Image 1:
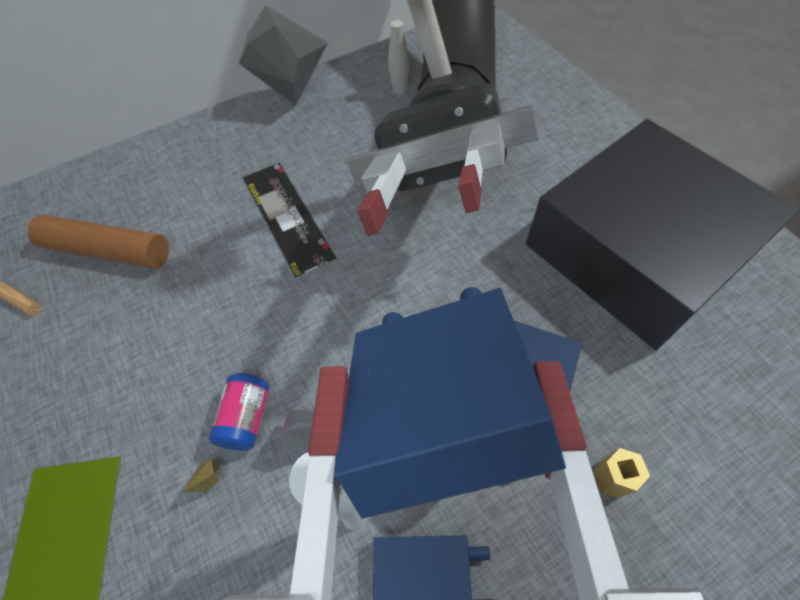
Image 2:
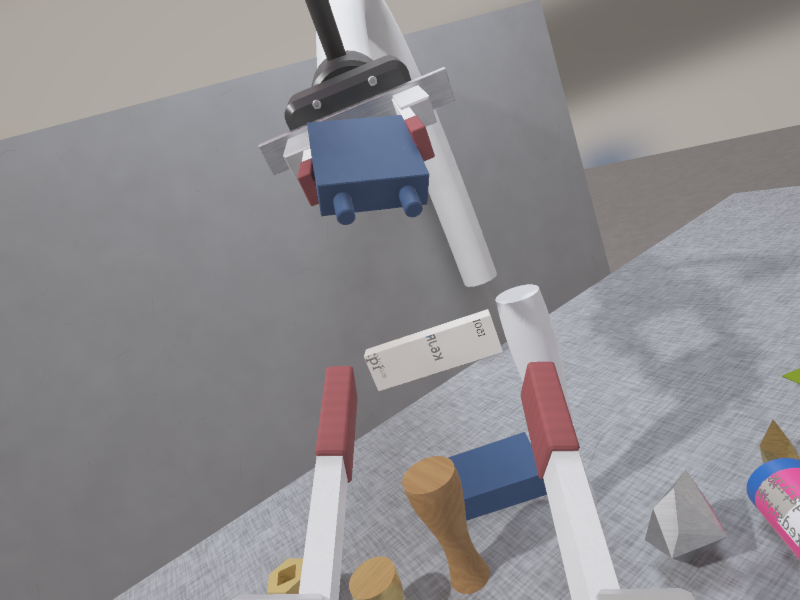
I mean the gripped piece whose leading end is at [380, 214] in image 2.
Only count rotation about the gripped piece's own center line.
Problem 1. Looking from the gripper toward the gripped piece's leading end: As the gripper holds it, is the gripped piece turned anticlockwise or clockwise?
anticlockwise
